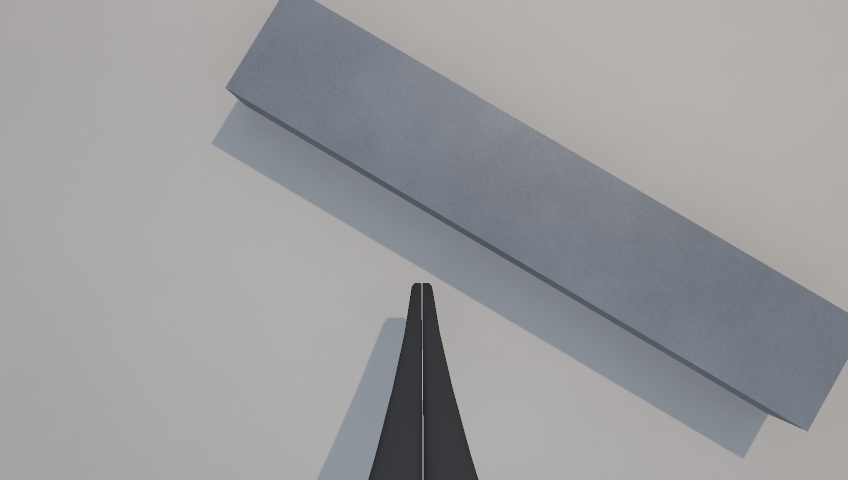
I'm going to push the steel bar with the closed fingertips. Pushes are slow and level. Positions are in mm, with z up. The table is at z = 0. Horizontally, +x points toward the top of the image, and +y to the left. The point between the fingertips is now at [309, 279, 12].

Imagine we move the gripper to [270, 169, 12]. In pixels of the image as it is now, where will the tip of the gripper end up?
[835, 436]

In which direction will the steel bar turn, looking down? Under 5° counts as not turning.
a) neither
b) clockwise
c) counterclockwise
a
